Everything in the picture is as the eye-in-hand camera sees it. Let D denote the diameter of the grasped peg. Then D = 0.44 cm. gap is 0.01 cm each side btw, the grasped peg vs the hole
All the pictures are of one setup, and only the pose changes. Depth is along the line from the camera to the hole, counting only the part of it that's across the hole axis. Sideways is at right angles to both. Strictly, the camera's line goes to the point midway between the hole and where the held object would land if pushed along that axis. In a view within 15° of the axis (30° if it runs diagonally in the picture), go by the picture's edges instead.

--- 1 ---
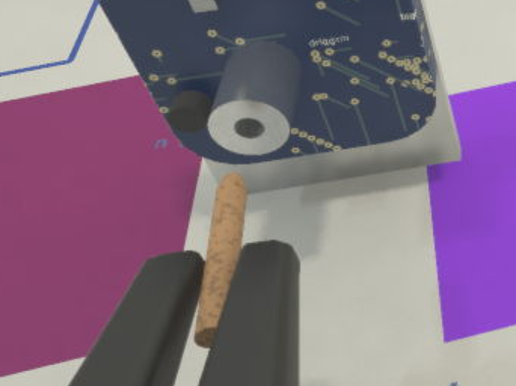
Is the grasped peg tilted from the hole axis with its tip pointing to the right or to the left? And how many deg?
Left, 5°

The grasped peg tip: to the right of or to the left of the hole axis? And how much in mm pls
0 mm

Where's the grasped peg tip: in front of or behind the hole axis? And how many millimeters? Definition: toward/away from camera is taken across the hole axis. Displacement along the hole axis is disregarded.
Behind, 2 mm
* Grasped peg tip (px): [233, 178]
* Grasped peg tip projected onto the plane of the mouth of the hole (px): [244, 138]
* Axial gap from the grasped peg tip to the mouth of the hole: 9 mm

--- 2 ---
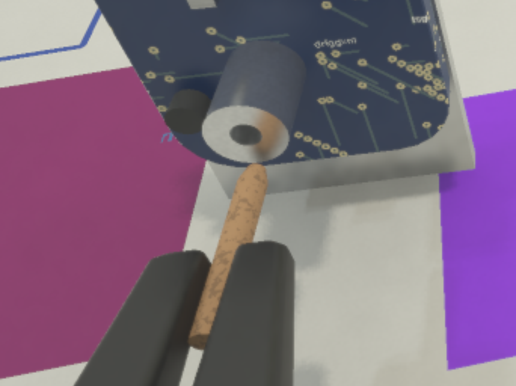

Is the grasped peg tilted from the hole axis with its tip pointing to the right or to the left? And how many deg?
0°

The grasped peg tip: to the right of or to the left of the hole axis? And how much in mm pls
Right, 3 mm

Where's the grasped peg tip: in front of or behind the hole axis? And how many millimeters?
Behind, 5 mm
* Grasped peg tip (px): [256, 169]
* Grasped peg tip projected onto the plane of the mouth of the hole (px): [258, 161]
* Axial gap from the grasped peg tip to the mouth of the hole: 2 mm

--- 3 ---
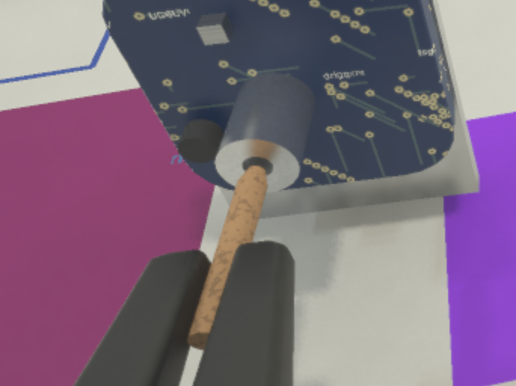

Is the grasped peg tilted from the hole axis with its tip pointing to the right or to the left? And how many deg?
0°

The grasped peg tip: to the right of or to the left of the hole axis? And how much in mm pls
0 mm

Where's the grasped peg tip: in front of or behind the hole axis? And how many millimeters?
0 mm
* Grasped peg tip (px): [256, 171]
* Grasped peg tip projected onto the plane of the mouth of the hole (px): [257, 166]
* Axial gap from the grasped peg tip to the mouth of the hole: 1 mm

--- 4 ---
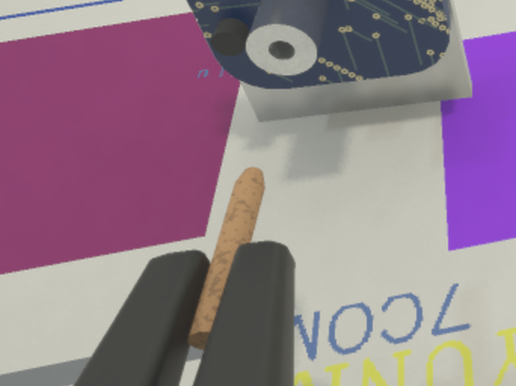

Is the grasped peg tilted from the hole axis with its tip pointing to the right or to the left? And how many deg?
Left, 1°

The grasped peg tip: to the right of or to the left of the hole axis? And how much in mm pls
Right, 1 mm
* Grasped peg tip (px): [253, 172]
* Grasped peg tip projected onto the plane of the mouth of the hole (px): [289, 50]
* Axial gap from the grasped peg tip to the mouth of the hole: 29 mm

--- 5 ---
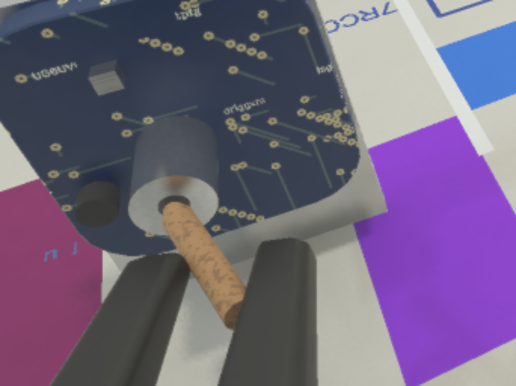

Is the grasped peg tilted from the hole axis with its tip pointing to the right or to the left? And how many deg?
Left, 17°

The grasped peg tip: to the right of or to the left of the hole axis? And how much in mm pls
0 mm

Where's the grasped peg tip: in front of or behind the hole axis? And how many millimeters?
In front, 2 mm
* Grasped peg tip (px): [172, 209]
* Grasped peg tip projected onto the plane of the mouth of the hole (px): [173, 198]
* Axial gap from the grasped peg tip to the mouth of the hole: 2 mm

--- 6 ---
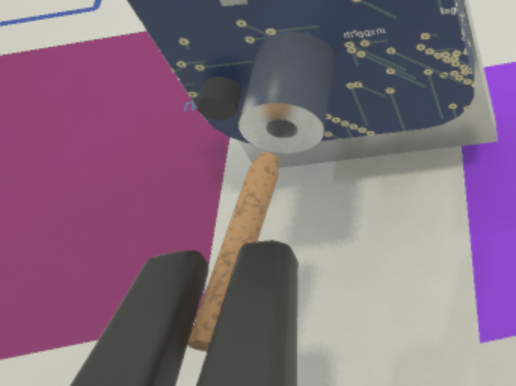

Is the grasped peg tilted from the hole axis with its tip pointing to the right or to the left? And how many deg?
Right, 5°

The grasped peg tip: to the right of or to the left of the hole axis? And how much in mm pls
Left, 1 mm

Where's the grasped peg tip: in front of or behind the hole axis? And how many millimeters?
Behind, 3 mm
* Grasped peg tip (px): [268, 156]
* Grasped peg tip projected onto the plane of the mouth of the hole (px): [272, 138]
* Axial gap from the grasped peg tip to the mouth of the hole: 4 mm

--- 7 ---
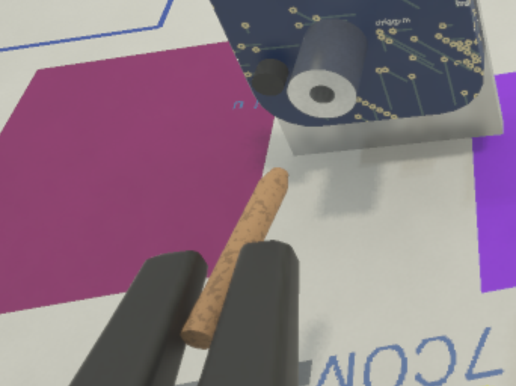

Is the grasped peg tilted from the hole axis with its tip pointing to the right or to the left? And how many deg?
Right, 8°

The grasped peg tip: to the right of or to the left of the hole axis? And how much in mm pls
Left, 3 mm

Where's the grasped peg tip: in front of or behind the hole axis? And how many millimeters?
In front, 7 mm
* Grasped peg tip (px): [279, 173]
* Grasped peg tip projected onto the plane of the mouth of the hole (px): [311, 64]
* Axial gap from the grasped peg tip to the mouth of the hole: 25 mm
